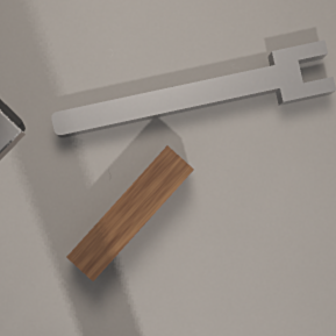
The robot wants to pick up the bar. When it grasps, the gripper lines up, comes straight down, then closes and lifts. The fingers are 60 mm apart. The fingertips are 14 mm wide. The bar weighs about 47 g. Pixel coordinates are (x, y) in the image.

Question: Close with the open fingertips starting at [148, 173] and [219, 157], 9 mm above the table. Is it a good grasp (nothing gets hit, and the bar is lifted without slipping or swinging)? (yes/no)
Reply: no
